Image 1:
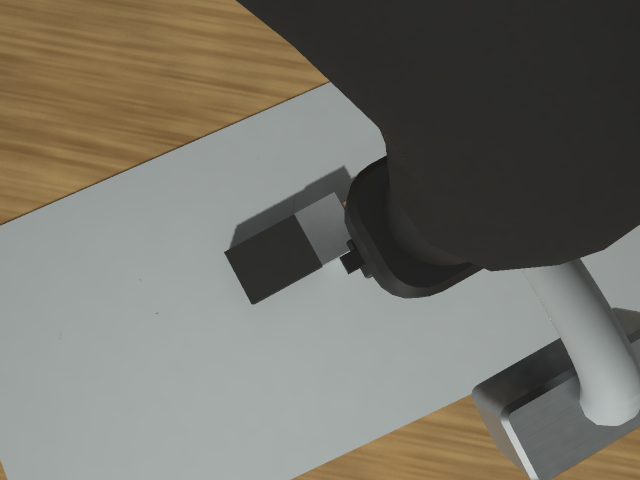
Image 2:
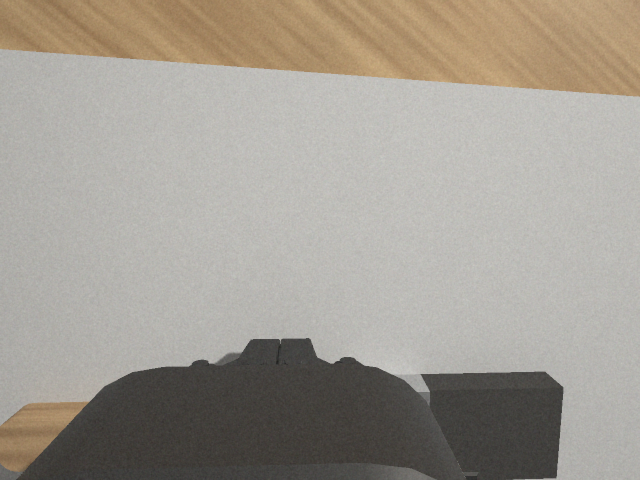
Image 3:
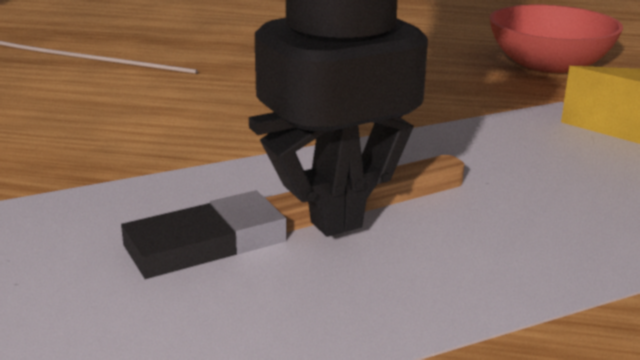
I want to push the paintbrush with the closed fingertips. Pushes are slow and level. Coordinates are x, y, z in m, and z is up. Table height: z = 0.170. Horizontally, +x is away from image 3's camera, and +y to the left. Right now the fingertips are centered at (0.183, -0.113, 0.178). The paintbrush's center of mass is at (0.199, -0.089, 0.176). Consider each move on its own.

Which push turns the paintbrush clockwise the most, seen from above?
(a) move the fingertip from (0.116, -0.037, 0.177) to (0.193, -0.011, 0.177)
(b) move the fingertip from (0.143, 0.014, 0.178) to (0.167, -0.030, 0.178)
(a)
